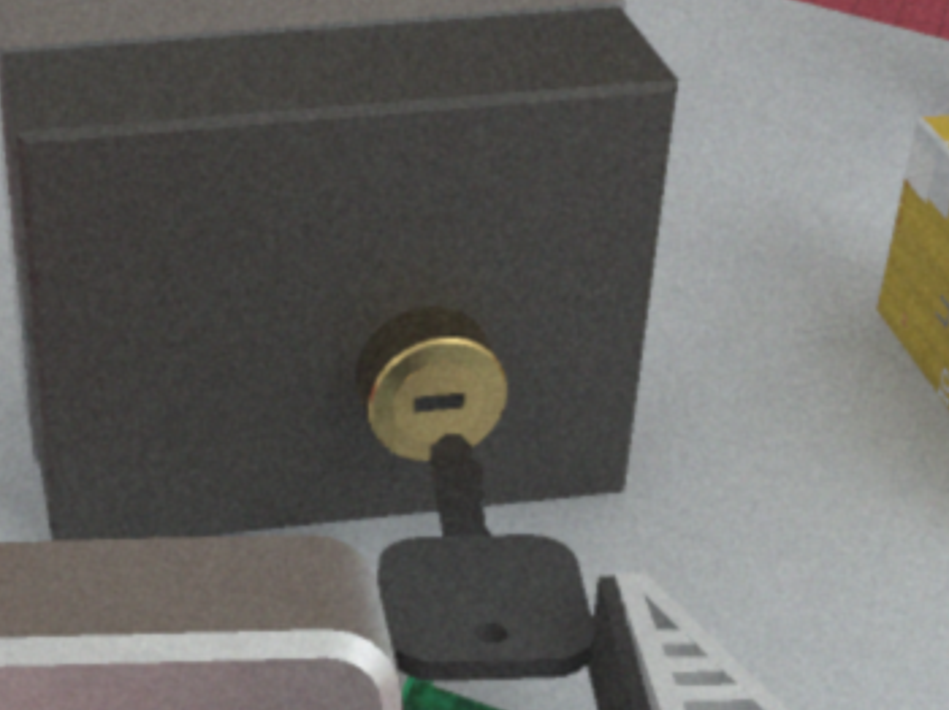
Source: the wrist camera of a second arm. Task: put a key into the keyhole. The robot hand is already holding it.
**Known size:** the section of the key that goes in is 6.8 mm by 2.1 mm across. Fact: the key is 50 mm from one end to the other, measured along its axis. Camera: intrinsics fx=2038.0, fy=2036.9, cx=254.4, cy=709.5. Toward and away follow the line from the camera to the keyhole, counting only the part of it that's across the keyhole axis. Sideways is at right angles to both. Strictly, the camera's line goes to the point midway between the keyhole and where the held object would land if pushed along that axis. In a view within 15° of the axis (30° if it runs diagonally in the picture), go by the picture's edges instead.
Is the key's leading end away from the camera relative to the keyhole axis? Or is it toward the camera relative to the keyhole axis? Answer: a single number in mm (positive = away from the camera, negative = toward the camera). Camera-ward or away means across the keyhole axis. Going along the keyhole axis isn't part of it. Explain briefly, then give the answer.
Leading end at [451, 440], keyhole at [438, 402]
Gap along the axis ≈ 6.4 mm
Pushed straight in, it lands at [441, 415]
Its miss has a component of 12.6 px away from the camera
Scale that way ≈ 5.91 px/mm
Offset = 12.6 / 5.91 = 2.1 mm
Final answer: 2.1
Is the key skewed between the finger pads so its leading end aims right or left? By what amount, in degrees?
0°
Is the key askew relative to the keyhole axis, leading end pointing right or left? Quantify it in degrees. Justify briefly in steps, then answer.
Leading end at [451, 440]
30 mm back along its center line: [476, 571]
If it were straight, that would be at [508, 567]
The difference has a component of 30.6 px left
At about 8.0 px/mm, that's 30.6 / 8.0 = 3.8 mm
Its tail end leans asin(3.8 / 30) = 7° that way, so its leading end points right
Final answer: right, 7°
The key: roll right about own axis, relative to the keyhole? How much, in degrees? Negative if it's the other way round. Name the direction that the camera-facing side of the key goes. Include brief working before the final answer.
Across its leading end, its midline runs from [444, 440] to [459, 439]
Matched to the keyhole, that would run from [444, 440] to [459, 439]
So it's rolled about 0°
Final answer: 0
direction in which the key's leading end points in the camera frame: [-0.03, -0.65, 0.76]
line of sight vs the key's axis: 34°
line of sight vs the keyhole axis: 35°
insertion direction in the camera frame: [-0.17, -0.64, 0.75]
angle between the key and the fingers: 0°
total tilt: 8°
